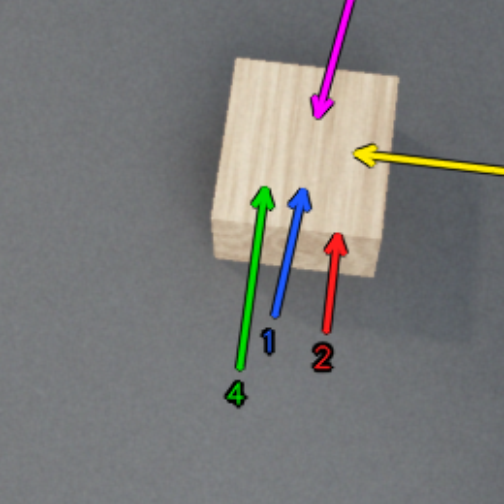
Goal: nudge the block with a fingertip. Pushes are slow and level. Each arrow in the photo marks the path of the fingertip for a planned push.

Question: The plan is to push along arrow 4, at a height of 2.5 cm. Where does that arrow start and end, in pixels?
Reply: From (239, 367) to (264, 190)

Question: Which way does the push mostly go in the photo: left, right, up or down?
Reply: up

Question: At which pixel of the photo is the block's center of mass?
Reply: (305, 168)

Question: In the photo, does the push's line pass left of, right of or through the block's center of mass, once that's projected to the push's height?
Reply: Left of it

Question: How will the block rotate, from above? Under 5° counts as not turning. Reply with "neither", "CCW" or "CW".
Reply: CW
